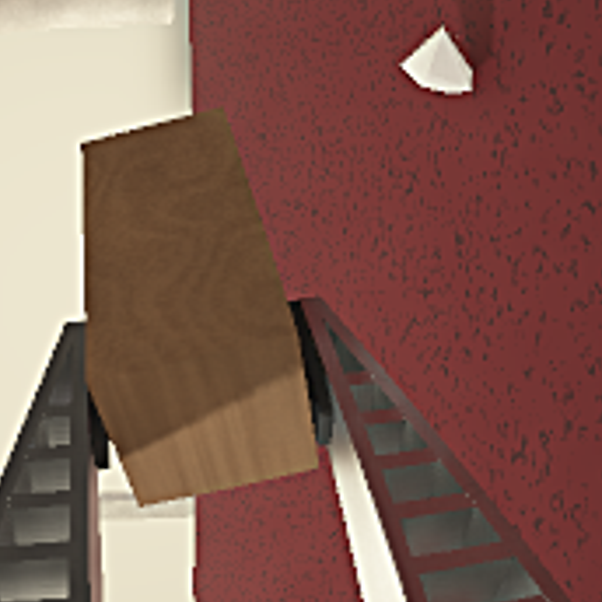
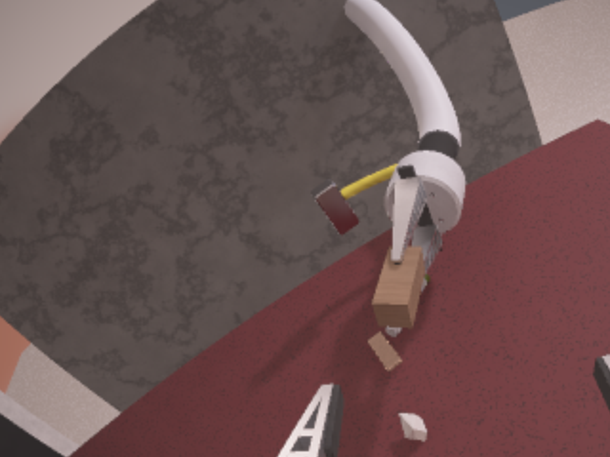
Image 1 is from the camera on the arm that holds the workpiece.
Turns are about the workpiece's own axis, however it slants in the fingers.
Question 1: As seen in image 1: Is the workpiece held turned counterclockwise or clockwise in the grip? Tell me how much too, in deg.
Counterclockwise, 10°
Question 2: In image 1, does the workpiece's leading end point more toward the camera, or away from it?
Away
